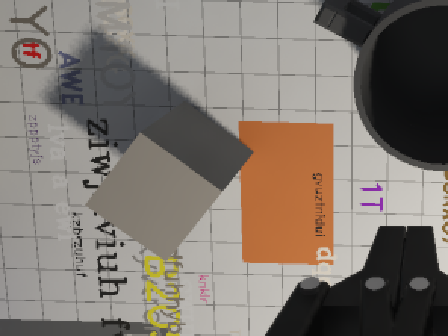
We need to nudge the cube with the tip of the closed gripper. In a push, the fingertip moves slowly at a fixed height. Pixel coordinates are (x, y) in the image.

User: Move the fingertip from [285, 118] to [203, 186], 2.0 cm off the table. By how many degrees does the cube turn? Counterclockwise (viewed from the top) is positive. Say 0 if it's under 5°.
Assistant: -45
